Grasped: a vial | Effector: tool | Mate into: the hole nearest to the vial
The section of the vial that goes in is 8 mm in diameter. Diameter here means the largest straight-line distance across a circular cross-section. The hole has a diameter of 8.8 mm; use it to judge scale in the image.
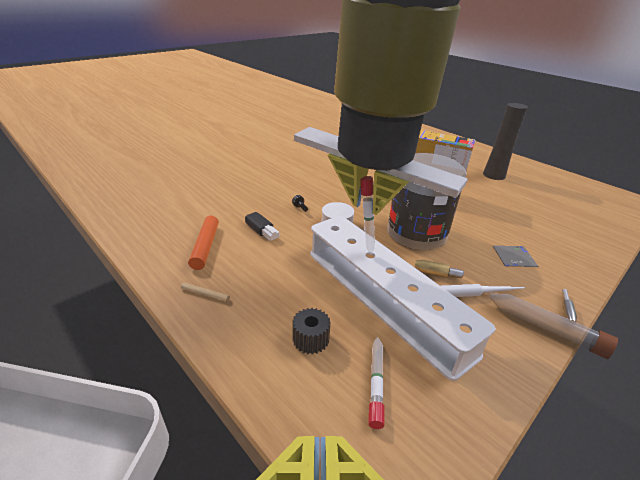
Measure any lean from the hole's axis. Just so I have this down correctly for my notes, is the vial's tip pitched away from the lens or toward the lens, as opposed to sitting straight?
Toward
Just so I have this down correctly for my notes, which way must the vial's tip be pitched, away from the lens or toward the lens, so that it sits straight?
Away
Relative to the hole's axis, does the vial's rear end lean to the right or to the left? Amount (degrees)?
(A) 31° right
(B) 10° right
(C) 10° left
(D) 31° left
C
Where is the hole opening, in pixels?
[370, 255]
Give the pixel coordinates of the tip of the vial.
[370, 253]
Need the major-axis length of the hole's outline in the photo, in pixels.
10 px
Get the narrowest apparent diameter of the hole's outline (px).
6 px
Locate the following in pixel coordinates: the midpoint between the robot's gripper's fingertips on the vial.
[365, 209]
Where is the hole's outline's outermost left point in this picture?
[365, 254]
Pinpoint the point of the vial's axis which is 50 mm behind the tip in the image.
[367, 201]
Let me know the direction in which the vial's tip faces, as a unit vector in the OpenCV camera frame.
[0.11, 0.86, 0.49]
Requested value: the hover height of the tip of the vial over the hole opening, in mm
2 mm
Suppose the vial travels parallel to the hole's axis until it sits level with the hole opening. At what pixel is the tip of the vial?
[370, 255]
